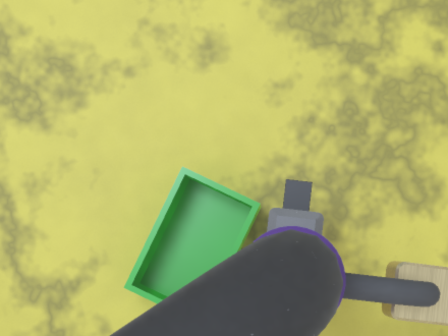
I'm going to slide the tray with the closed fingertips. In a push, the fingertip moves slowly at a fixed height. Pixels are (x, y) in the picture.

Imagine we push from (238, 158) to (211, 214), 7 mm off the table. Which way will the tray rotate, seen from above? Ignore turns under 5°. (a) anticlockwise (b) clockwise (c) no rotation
c
